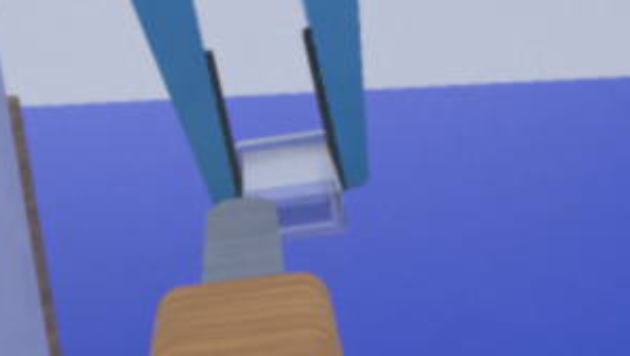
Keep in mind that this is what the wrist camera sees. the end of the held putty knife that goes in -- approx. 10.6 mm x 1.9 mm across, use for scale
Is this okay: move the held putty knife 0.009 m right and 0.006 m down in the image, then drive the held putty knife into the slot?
Yes. It's already straight, so go ahead.

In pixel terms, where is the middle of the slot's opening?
x=295, y=217

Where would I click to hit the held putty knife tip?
x=241, y=200

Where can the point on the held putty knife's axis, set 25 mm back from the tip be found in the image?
x=242, y=242

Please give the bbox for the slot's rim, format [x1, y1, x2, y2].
[258, 202, 332, 232]

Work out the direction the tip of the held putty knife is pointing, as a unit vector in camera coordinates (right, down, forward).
[0.03, -0.20, 0.98]

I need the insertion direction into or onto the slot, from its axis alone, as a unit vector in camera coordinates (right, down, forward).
[0.02, -0.22, 0.97]

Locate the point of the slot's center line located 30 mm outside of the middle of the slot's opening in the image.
x=305, y=272

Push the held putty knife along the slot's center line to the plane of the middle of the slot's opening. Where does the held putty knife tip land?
x=240, y=182

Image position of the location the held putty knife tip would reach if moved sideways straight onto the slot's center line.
x=299, y=237
